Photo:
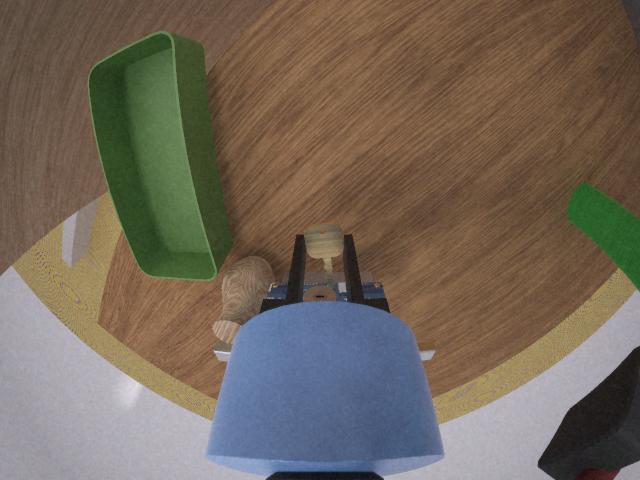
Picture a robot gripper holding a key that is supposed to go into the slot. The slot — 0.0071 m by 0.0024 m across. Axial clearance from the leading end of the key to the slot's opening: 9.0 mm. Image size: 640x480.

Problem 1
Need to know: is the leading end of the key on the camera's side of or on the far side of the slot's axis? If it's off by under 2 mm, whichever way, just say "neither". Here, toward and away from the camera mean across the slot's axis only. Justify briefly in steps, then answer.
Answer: Leading end at (330, 288), slot at (320, 296)
Gap along the axis ≈ 9.0 mm
Pushed straight in, it lands at (330, 296)
Its miss has a component of 0.1 px towards the camera
Scale that way ≈ 0.82 px/mm
Offset = 0.1 / 0.82 = 0.1 mm
Final answer: neither
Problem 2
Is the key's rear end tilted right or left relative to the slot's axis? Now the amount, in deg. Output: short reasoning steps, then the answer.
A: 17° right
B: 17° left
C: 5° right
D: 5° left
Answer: Leading end at (330, 288)
50 mm back along its center line: (323, 236)
If it were straight, that would be at (330, 236)
The difference has a component of 6.5 px left
At about 1.41 px/mm, that's 6.5 / 1.41 = 4.6 mm
Its rear end leans asin(4.6 / 50) = 5° that way, so its leading end points right
Final answer: D
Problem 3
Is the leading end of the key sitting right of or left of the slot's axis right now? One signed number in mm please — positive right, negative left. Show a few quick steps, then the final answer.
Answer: Leading end at (330, 288), slot at (320, 296)
Gap along the axis ≈ 9.0 mm
Pushed straight in, it lands at (330, 296)
Its miss has a component of 10.9 px right
Scale that way ≈ 1.18 px/mm
Offset = 10.9 / 1.18 = 9.2 mm
Final answer: +9.2
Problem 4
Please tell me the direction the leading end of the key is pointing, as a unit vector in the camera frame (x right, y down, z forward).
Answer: [0.13, 0.86, 0.50]
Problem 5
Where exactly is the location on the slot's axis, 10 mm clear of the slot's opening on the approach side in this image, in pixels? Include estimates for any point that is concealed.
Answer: (319, 287)
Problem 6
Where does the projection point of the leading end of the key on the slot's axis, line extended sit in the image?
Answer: (319, 288)
